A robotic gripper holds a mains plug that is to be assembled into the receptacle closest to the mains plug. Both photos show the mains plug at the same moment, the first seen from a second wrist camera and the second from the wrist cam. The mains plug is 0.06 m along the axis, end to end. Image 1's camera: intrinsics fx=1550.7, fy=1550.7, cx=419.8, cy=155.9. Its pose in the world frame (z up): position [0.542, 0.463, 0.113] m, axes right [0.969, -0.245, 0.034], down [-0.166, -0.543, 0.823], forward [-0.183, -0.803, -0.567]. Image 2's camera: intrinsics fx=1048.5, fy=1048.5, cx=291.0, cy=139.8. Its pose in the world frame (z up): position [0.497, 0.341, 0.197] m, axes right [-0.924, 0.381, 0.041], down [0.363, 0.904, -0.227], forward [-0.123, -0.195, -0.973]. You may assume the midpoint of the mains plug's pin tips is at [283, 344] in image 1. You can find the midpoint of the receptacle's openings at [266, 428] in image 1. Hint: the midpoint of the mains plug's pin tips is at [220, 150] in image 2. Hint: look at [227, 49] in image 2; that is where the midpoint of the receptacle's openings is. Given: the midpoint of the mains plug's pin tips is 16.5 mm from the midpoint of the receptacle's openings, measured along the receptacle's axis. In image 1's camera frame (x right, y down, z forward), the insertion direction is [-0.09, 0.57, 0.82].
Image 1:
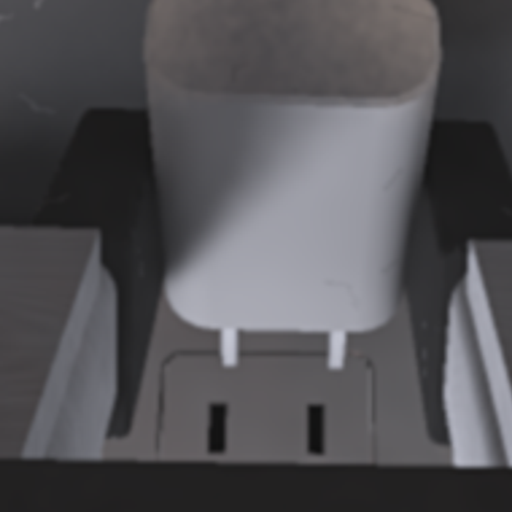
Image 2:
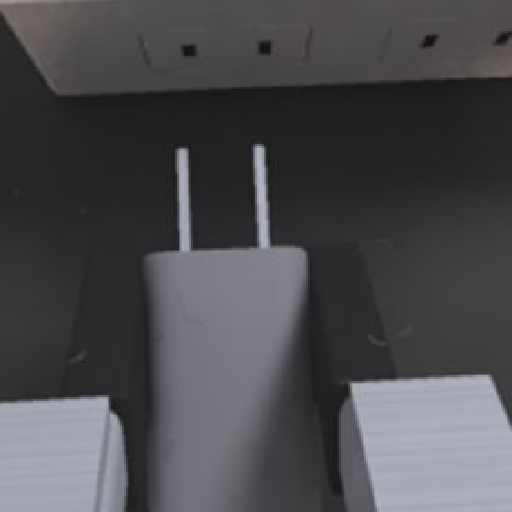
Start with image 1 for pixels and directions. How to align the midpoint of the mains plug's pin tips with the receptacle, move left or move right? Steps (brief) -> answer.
Tip at [283, 344], receptacle at [266, 428]
Gap along the axis ≈ 16.5 mm
Pushed straight in, it lands at [281, 404]
Its miss has a component of 13.9 px right
Scale that way ≈ 7.74 px/mm
Offset = 13.9 / 7.74 = 1.8 mm
So: left
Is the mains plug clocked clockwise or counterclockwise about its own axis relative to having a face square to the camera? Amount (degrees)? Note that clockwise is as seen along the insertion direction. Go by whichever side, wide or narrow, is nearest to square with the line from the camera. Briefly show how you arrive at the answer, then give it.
Across its tip, its midline runs from [224, 343] to [341, 346]
Square to the camera, that would run from [224, 343] to [341, 346]
So it's rolled about 0°
So: 0°
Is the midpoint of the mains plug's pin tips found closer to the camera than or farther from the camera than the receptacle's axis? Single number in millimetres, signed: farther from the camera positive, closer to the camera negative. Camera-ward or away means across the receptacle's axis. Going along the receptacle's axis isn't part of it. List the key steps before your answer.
Image 1: tip at [283, 344], receptacle at [266, 428]
Image 2: tip at [220, 150], receptacle at [227, 49]
Let g be the gap along the axis, d the offset away from image 1's camera, and s the offset to the right in image 1
s ≈ 1.8 mm
In image 1 it looks 10.0 mm out along the axis: 0.42 g + 0.91 d - 0.01 s = 10.0
In image 2 it looks 16.8 mm out along the axis: 0.95 g + 0.31 d = 16.8
Solving: g = 16.6 mm, d = 3.4 mm
So: +3.4
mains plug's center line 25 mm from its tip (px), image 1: [287, 237]
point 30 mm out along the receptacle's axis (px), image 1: [268, 316]
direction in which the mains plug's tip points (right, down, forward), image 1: [-0.09, 0.57, 0.82]
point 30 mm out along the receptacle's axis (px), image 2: [234, 226]
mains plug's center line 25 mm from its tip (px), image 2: [226, 300]
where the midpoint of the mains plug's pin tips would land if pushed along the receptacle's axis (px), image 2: [216, 56]
